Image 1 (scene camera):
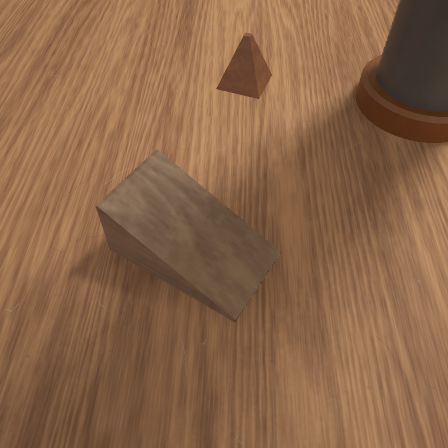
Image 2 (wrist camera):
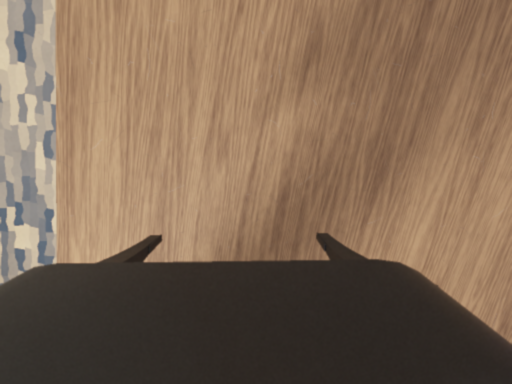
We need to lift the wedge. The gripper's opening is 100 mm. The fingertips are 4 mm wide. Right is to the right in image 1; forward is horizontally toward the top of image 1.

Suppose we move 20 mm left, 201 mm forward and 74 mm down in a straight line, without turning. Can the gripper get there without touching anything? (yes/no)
yes
